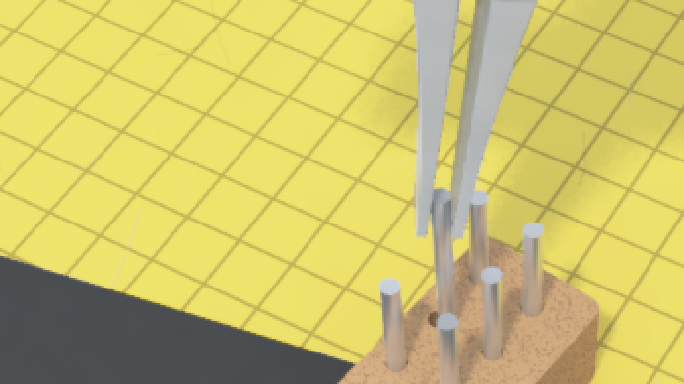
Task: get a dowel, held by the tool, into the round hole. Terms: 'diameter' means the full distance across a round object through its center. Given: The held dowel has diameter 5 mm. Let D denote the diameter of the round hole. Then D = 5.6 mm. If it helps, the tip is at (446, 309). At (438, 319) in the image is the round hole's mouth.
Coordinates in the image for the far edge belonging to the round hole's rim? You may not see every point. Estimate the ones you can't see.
(438, 310)

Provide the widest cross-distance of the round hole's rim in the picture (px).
22 px

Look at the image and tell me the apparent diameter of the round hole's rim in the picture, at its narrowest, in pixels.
17 px

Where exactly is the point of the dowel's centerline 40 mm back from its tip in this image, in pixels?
(440, 210)

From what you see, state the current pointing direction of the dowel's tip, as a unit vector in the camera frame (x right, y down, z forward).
[-0.01, 0.57, 0.82]

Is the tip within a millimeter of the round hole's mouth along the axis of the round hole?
no

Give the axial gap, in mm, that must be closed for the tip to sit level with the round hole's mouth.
6 mm

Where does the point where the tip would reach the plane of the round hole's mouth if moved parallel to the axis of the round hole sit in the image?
(447, 324)

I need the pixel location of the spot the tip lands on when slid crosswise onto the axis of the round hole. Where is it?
(437, 304)

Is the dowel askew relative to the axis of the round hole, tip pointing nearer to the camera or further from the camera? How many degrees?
0 deg

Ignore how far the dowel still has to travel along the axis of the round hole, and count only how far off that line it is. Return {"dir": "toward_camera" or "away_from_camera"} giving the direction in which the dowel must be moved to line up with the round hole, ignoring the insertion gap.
{"dir": "away_from_camera"}

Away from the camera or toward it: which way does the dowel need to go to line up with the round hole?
away

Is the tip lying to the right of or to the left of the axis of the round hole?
right

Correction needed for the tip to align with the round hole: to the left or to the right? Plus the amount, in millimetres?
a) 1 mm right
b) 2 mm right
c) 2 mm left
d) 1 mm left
c
